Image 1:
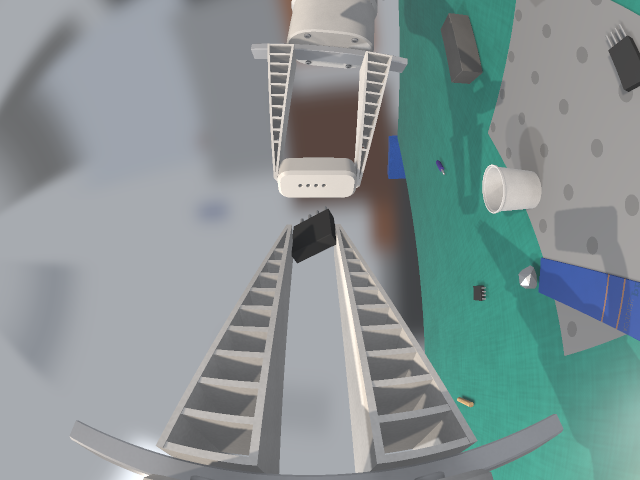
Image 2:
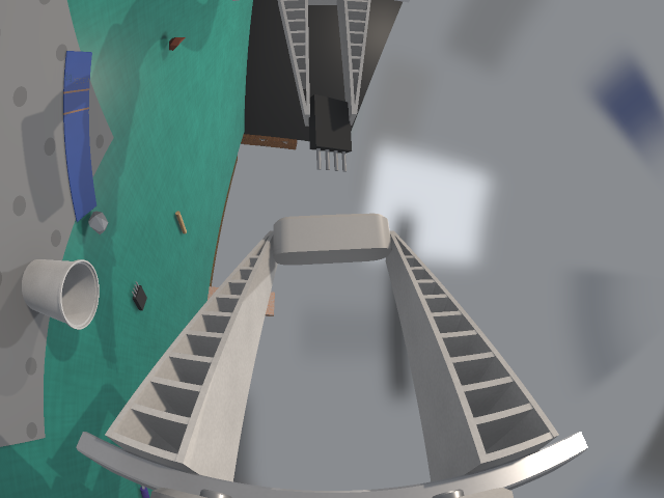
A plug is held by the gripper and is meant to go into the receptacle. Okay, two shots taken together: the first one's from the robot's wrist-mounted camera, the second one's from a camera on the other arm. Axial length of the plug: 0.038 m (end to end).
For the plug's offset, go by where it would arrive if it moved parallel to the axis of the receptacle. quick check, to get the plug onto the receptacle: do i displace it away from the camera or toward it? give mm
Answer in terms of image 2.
away from the camera, 2 mm

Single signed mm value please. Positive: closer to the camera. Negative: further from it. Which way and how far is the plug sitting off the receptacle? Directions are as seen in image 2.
2

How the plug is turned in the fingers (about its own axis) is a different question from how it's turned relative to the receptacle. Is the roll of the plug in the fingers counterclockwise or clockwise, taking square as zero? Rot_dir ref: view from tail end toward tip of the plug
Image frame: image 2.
Counterclockwise

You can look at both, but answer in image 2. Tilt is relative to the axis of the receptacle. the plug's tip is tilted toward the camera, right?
no

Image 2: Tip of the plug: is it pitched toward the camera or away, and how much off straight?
Away, 22°

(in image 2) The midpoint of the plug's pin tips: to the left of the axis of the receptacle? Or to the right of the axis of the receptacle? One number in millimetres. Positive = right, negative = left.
-1

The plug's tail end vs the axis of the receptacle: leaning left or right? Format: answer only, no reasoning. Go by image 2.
Right

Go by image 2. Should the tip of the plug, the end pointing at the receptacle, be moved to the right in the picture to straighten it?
Yes

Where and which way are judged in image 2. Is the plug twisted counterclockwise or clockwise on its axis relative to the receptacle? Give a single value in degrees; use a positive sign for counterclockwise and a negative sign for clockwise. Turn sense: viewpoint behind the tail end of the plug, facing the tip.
30
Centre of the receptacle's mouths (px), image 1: (312, 185)
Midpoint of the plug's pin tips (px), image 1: (313, 213)
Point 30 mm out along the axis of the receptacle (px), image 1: (312, 219)
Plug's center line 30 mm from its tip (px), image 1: (313, 240)
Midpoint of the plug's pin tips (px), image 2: (332, 170)
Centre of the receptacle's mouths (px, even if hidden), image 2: (337, 222)
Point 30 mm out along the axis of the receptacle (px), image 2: (333, 167)
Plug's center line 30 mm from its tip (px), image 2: (329, 114)
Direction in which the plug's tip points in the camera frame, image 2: [0.04, 0.99, 0.10]
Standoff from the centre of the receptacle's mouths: 27 mm
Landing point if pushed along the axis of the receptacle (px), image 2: (336, 220)
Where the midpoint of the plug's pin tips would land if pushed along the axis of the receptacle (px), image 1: (313, 183)

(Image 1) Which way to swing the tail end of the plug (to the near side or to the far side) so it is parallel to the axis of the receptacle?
Far side

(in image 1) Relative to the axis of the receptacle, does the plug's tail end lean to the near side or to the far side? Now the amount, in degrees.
Near side, 22°
